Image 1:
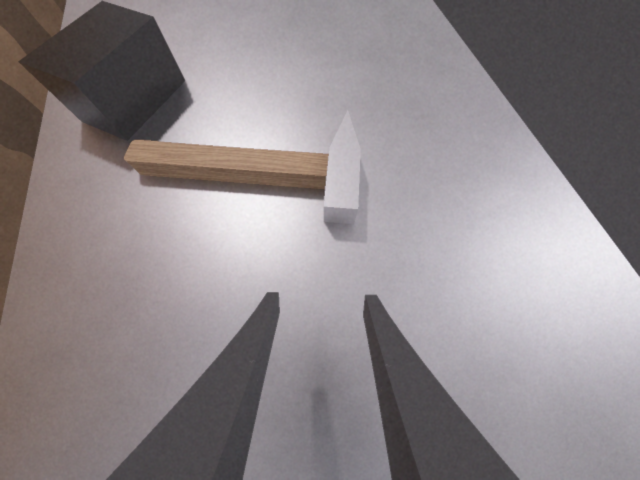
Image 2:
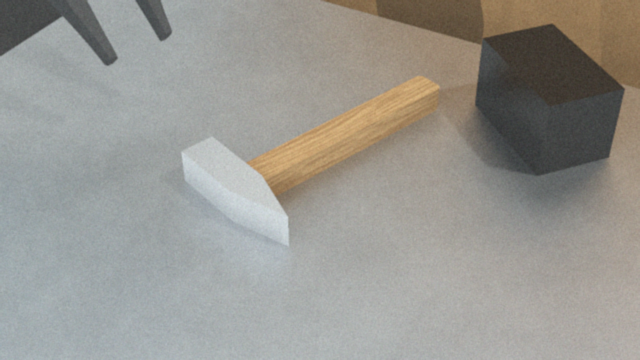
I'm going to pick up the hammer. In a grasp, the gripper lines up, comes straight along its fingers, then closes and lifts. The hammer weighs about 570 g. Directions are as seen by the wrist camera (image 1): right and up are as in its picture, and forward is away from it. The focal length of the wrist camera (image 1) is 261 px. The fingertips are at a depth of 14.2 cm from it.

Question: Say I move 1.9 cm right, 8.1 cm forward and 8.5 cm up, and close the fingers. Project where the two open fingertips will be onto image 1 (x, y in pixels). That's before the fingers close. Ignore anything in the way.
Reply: (315, 180) and (369, 181)

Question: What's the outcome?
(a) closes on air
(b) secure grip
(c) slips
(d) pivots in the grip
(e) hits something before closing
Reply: b

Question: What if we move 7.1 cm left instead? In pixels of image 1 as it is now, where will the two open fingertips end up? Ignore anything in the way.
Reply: (148, 302) and (232, 304)

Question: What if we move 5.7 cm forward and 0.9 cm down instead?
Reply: (291, 296) and (351, 297)
